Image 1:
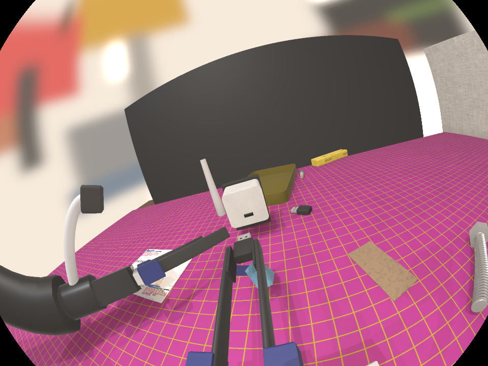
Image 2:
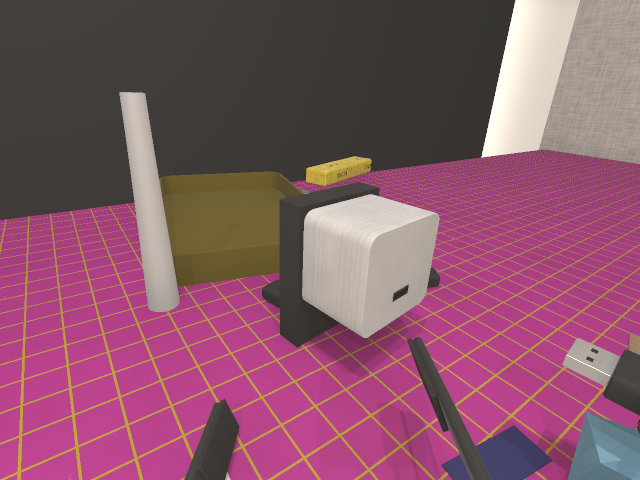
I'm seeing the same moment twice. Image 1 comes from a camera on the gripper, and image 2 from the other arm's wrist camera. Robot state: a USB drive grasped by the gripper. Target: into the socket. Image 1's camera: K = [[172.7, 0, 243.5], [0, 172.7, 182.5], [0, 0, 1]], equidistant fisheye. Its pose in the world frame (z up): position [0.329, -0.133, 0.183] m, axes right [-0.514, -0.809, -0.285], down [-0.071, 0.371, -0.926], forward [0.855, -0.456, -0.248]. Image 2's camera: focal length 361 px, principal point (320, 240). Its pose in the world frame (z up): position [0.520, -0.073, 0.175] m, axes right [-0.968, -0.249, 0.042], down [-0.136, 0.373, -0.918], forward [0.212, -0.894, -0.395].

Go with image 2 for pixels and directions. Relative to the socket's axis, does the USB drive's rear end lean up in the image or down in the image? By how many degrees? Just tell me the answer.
Down, 1.6°

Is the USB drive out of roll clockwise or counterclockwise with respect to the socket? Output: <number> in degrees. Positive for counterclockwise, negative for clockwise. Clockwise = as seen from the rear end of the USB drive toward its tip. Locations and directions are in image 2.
4.2

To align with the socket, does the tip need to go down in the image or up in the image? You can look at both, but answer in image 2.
Down

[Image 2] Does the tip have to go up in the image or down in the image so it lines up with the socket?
Down

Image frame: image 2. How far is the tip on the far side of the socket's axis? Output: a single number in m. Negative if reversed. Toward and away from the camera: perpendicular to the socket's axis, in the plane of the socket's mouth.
-0.0090

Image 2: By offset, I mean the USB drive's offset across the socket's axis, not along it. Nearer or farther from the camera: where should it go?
farther
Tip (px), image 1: (244, 236)
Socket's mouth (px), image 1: (248, 214)
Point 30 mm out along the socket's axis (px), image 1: (249, 225)
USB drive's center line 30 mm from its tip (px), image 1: (244, 256)
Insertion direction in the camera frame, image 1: [-0.01, -0.26, 0.97]
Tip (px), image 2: (569, 350)
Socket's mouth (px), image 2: (400, 293)
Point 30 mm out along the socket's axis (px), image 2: (461, 322)
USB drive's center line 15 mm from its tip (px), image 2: (625, 377)
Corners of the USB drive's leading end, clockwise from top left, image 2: (577, 337), (573, 347), (561, 365), (565, 354)
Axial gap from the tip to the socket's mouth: 0.0672 m
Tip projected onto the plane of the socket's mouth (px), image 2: (399, 274)
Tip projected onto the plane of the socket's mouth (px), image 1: (243, 208)

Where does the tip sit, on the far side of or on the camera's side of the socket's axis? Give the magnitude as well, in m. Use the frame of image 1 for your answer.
Camera's side, 0.0100 m
